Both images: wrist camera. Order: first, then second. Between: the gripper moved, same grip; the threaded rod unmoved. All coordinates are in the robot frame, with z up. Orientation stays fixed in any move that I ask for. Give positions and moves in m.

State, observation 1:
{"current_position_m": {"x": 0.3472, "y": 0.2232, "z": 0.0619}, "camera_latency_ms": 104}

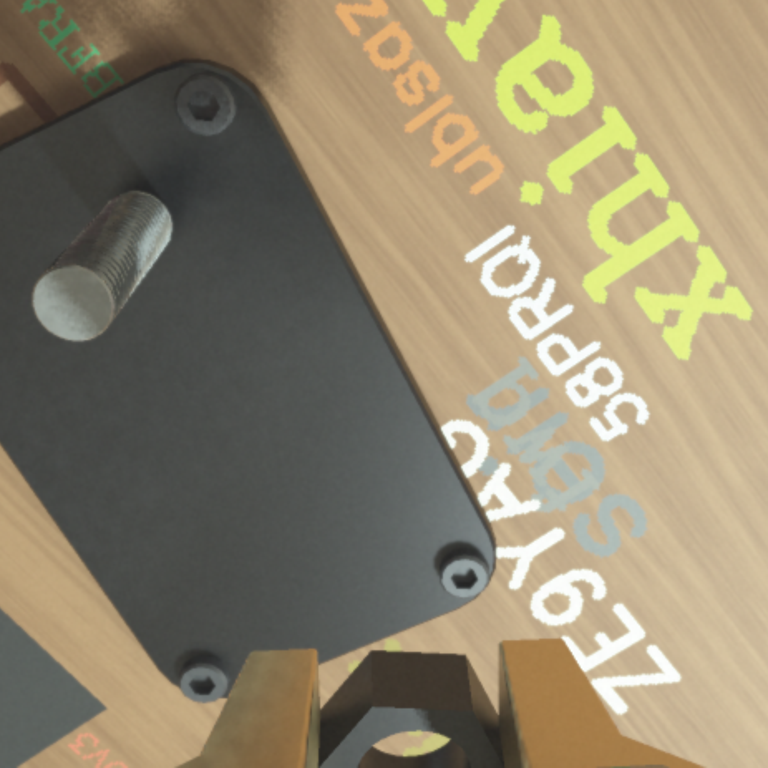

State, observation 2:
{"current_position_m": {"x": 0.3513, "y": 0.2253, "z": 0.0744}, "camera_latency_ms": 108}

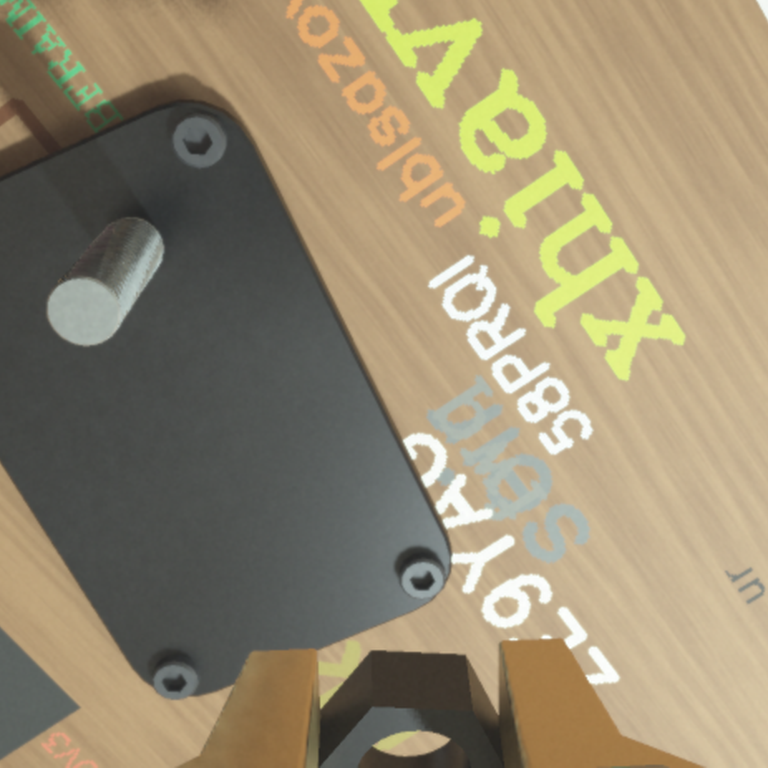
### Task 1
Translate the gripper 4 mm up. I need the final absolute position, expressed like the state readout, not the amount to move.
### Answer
{"x": 0.3513, "y": 0.2253, "z": 0.0784}
